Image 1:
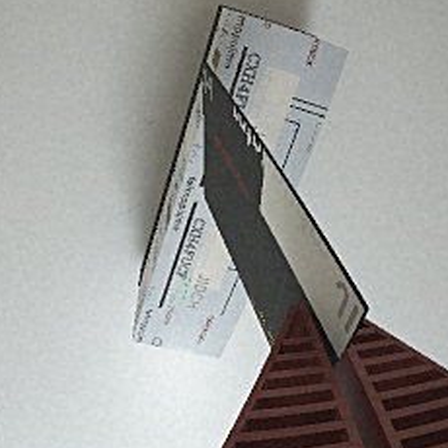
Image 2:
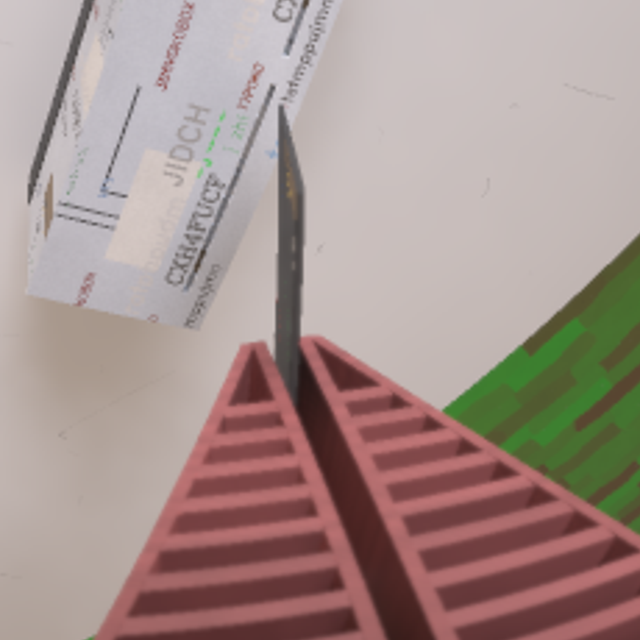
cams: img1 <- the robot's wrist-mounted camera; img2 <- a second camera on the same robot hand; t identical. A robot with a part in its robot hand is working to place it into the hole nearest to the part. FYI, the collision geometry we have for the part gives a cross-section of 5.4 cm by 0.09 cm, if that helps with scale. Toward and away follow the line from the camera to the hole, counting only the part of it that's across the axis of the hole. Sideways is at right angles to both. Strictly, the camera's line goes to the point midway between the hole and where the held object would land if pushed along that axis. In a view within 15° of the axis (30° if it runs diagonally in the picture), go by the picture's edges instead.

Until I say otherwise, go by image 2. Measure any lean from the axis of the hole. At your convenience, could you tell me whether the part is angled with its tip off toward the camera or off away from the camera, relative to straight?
Away

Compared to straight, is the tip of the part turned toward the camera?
No

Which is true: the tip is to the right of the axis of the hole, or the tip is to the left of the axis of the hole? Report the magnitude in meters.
Right, 0.007 m

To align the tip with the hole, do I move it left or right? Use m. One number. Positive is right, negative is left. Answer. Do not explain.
-0.007

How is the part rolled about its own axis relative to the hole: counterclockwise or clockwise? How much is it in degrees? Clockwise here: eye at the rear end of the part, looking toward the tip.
Counterclockwise, 20°

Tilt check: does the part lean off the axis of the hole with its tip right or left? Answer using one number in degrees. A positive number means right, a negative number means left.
6
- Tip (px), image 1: (204, 135)
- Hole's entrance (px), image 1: (223, 119)
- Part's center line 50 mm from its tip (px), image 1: (265, 251)
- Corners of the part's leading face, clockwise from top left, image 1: (201, 64), (204, 63), (206, 193), (203, 194)
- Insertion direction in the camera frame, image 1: [0.01, -0.40, 0.92]
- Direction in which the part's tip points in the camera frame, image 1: [-0.25, -0.63, 0.74]
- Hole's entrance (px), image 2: (228, 195)
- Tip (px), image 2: (280, 235)
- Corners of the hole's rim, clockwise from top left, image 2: (269, 89), (275, 91), (189, 289), (184, 288)
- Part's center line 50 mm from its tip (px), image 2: (285, 321)
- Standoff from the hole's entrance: 0.018 m
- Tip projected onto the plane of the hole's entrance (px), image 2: (260, 194)
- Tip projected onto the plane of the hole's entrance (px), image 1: (202, 119)
